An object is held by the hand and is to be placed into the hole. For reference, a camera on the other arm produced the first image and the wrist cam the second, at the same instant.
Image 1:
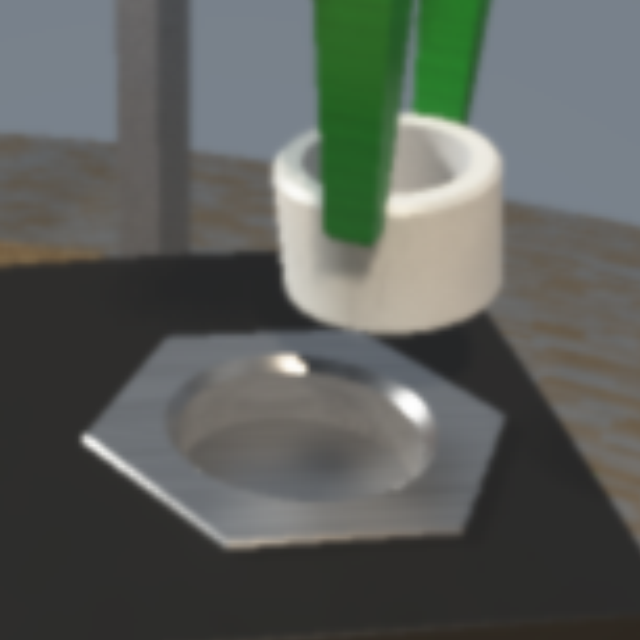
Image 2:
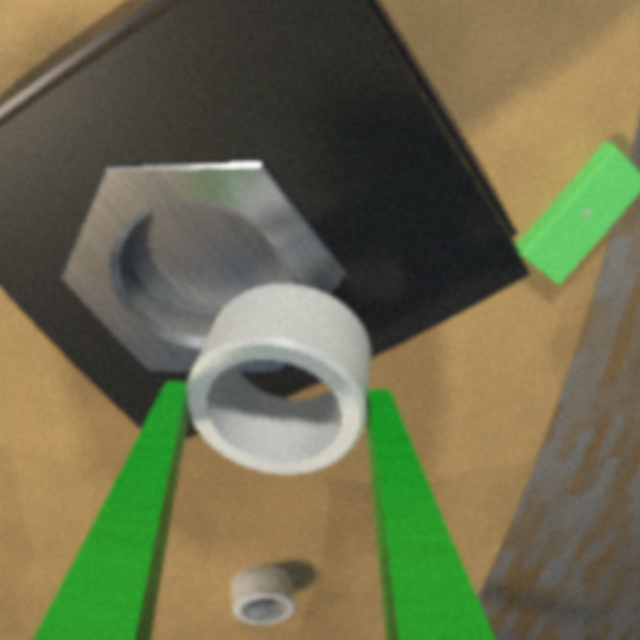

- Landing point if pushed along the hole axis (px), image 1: (381, 371)
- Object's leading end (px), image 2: (289, 353)
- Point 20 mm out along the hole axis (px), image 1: (313, 298)
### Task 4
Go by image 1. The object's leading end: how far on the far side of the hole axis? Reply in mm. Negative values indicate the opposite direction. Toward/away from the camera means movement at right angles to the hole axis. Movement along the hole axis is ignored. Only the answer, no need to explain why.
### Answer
+17.4
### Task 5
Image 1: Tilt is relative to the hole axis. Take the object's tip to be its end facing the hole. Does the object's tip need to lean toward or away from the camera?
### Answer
It needs to lean toward the camera.
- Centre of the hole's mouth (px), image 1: (301, 422)
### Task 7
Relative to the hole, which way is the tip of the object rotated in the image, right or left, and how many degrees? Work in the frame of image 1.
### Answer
Right, 8.4 degrees
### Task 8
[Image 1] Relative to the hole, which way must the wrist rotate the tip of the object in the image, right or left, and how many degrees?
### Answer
Left, 8.4 degrees
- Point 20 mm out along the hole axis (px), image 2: (184, 339)
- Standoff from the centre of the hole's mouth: 16.7 mm
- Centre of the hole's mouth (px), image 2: (198, 279)
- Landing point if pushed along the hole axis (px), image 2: (291, 302)
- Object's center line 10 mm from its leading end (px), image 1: (390, 215)
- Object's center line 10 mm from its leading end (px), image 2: (281, 382)
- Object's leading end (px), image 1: (393, 274)
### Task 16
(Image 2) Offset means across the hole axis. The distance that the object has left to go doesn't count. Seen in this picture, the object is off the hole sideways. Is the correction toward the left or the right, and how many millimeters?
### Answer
Toward the left, 20.2 mm
